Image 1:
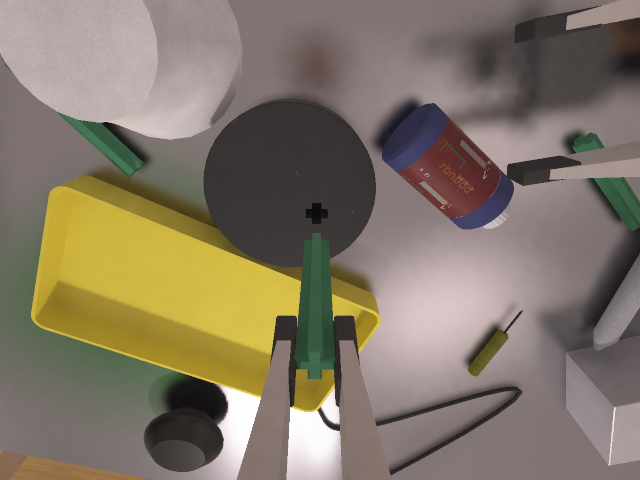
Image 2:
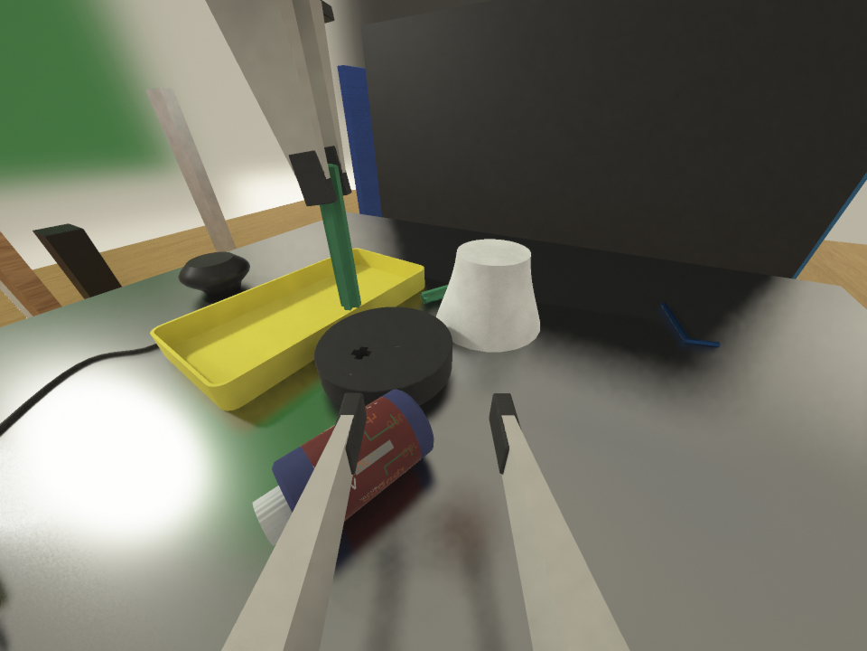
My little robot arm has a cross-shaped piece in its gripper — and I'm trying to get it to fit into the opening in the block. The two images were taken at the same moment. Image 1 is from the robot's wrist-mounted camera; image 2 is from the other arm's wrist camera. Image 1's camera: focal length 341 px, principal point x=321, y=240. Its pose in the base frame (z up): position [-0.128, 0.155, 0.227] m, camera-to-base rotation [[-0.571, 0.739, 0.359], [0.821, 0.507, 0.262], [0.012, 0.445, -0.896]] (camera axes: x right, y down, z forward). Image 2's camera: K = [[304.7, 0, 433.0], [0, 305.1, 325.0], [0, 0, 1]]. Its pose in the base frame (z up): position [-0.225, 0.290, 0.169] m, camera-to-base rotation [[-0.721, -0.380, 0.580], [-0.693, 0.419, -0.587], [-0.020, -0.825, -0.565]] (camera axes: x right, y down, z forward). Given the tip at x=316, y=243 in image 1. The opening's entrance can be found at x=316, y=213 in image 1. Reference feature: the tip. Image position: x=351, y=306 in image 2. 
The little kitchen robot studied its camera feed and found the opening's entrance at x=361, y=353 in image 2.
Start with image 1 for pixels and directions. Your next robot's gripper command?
It's lined up and straight, so slide it straight in.

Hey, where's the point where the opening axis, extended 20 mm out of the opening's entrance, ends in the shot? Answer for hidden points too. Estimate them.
x=316, y=226

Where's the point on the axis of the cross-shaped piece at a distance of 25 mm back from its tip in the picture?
x=316, y=267

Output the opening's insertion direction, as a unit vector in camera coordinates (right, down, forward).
[-0.01, -0.44, 0.90]

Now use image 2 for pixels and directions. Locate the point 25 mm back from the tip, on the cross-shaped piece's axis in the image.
x=344, y=271

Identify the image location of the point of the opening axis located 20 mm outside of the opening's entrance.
x=357, y=331

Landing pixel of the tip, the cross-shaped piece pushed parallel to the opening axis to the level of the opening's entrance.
x=360, y=353

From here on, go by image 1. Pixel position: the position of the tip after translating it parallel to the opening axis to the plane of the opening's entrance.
x=316, y=214
